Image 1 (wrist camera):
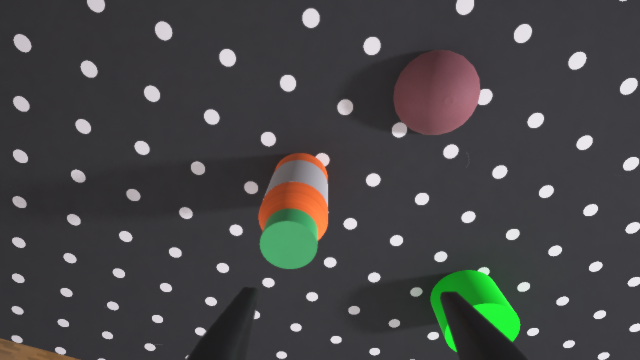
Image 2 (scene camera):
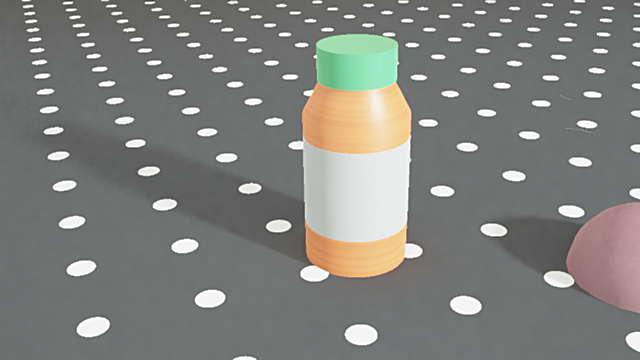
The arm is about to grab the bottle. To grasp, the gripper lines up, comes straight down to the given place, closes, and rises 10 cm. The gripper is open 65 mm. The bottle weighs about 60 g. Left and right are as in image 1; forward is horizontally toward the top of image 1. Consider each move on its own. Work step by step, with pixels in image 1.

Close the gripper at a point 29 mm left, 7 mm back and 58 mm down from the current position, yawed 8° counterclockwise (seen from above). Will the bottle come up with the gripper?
Open fingertips: [227, 231] and [346, 218]
Their height above the table: 64 mm
Way in: clear.
The fingers overlap it by 18 mm from their tips.
Width at the pads: 31 mm
Once gripped, the pads press on it about 30° from head-on.
Weight: about 60 g
Center of mass: [296, 202], 1 mm horizontally from the middle of where it's gripped
The pads can hold that.
Answer: Yes.

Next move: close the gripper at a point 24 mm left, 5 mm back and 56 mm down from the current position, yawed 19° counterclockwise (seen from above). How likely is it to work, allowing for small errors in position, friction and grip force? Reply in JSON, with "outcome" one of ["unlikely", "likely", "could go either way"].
Open fingertips: [240, 238] and [355, 206]
Their height above the table: 65 mm
Way in: clear.
The fingers overlap it by 17 mm from their tips.
Width at the pads: 29 mm
Once gripped, the pads press on it about 30° from head-on.
Weight: about 60 g
Center of mass: [296, 202], 2 mm horizontally from the middle of where it's gripped
The pads can hold that.
Answer: {"outcome": "likely"}
